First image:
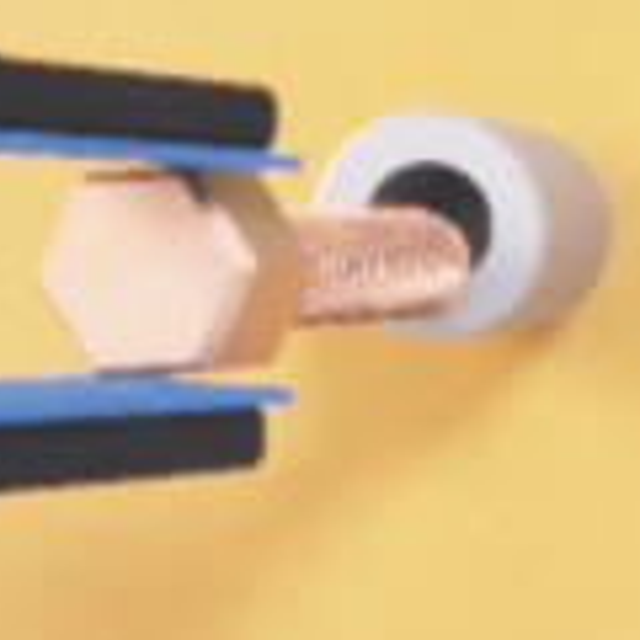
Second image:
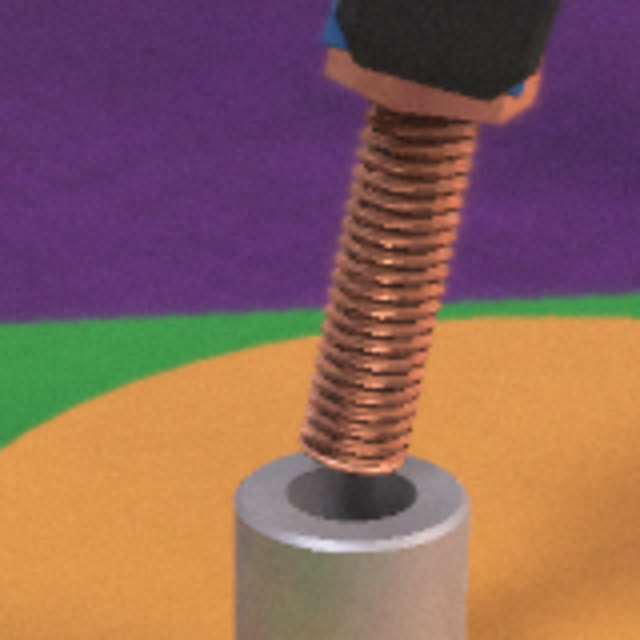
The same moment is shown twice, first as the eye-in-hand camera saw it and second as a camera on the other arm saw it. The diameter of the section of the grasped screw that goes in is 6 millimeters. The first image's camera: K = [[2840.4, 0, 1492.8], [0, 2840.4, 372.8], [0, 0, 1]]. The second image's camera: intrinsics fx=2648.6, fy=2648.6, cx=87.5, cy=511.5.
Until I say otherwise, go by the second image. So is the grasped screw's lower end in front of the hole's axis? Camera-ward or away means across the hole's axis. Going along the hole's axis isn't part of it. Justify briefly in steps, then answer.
The second image: tip at [351, 453], hole at [351, 492]
The first image: tip at [419, 265], hole at [428, 224]
Let g be the gap along the axis, d the offset away from the second image's camera, and s the offset to the right in the second image
s ≈ -0.1 mm
In the second image it looks 2.1 mm out along the axis: 0.9 g + 0.43 d = 2.1
In the first image it looks 2.2 mm across the axis (down is positive): 1.0 d - 0.05 s = 2.2
Solving: g = 1.3 mm, d = 2.2 mm
Answer: no
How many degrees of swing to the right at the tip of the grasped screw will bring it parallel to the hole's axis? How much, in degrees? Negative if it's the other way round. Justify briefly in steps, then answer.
Tip at [351, 453]
10 mm back along its center line: [388, 278]
If it were straight, that would be at [353, 277]
The difference has a component of 34.8 px to the right
At about 19.45 px/mm, that's 34.8 / 19.45 = 1.8 mm
Its rear end leans asin(1.8 / 10) = 10° that way, so its tip points to the left
Answer: +10
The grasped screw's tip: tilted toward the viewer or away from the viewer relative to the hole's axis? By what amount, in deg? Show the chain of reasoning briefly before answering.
If it were straight, the grasped screw would be seen about 65° from end-on
It's seen about 67° from end-on
Its rear end leans 67 - 65 = 2° away from the viewer, so its tip points toward the viewer
Answer: 2° toward
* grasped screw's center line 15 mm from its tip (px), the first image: [269, 269]
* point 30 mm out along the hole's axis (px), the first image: [220, 216]
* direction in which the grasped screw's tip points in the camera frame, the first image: [0.11, -0.05, 0.99]
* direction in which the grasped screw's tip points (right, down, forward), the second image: [-0.15, 0.89, 0.42]
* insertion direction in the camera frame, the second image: [0.03, 0.90, 0.43]
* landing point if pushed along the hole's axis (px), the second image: [350, 475]
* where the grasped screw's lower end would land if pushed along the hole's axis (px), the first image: [426, 265]
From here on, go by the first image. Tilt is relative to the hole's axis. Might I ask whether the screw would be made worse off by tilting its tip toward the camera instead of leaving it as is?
Yes
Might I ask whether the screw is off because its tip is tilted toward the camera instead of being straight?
Yes
